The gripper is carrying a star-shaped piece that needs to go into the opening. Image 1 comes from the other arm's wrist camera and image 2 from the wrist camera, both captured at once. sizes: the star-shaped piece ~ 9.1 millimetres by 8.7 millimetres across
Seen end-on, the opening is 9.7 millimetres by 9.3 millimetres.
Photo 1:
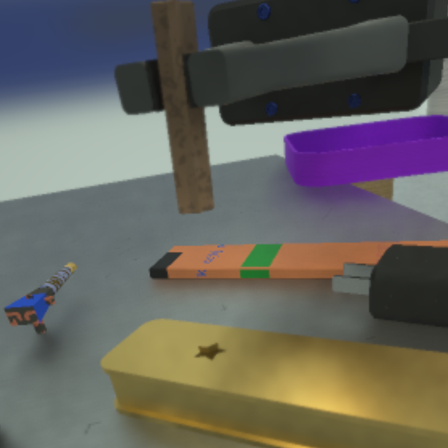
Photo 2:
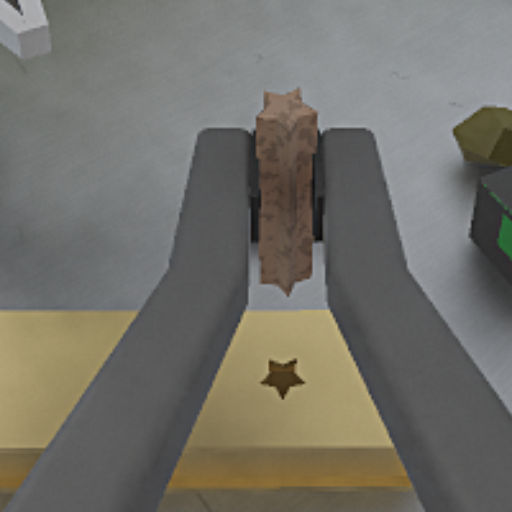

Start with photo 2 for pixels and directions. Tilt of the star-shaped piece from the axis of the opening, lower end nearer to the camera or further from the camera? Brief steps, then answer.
Lower end at (284, 274)
30 mm back along its center line: (285, 161)
If it were straight, that would be at (285, 149)
The difference has a component of 11.7 px nearer to the camera
At about 4.49 px/mm, that's 11.7 / 4.49 = 2.6 mm
Its tail end leans asin(2.6 / 30) = 5° that way, so its lower end points further from the camera
Answer: further
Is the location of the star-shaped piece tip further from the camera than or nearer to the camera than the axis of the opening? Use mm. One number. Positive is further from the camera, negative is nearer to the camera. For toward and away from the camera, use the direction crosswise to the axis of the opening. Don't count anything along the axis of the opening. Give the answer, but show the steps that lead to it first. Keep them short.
Photo 2: lower end at (284, 274), opening at (282, 376)
Photo 1: lower end at (195, 211), opening at (209, 351)
Let g be the gap along the axis, d the offset away from photo 2's camera, and s the offset to the right in photo 2
s ≈ 0.2 mm
In photo 2 it looks 16.4 mm out along the axis: 0.54 g + 0.84 d = 16.4
In photo 1 it looks 35.2 mm out along the axis: 0.86 g - 0.42 d + 0.29 s = 35.2
Solving: g = 38.4 mm, d = -5.1 mm
Answer: -5.1
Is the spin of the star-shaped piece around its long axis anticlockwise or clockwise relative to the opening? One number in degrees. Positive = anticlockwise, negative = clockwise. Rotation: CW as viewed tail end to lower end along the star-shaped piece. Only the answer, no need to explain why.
7
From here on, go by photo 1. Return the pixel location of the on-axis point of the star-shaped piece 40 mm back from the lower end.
(172, 15)
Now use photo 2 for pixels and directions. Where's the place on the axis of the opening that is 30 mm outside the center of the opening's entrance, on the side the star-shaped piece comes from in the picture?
(283, 281)
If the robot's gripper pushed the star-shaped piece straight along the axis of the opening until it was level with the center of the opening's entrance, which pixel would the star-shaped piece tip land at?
(283, 400)
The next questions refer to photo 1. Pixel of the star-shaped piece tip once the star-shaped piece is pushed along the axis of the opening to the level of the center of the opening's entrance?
(217, 342)
